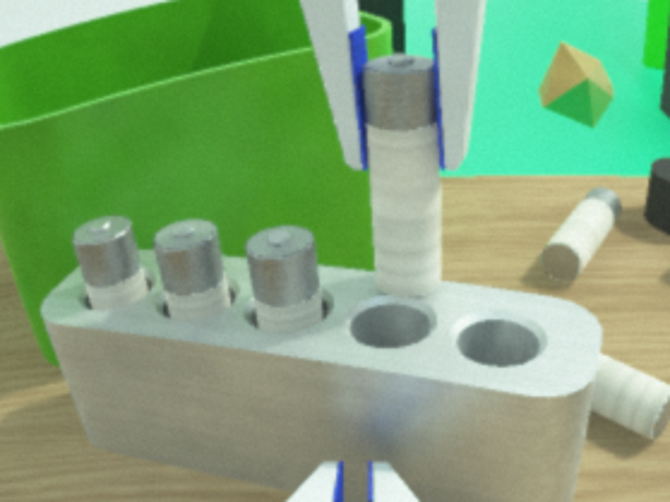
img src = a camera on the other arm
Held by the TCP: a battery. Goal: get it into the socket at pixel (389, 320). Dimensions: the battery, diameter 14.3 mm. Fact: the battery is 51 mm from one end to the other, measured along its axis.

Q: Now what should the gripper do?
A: Move the battery 4.3 mm to the left and 15.0 mm nearer to the camera. Then push it straight in.
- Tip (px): (408, 281)
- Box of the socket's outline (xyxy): [349, 298, 430, 344]
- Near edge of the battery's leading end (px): (409, 298)
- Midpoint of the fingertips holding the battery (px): (407, 164)
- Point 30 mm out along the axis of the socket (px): (383, 188)
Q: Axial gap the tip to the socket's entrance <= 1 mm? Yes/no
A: Yes
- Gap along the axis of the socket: 0.1 mm
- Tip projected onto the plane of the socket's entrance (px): (408, 282)
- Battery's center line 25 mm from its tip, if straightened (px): (405, 179)
